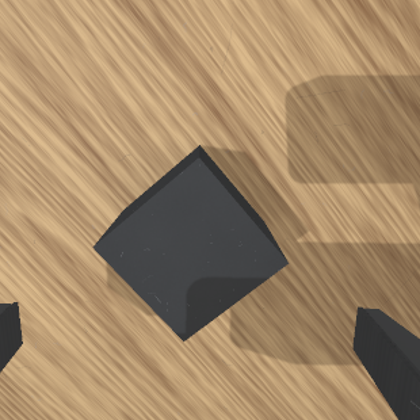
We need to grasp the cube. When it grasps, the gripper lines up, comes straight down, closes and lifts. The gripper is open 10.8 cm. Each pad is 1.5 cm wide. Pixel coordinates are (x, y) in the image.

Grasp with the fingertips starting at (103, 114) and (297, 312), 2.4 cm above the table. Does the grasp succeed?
Yes.
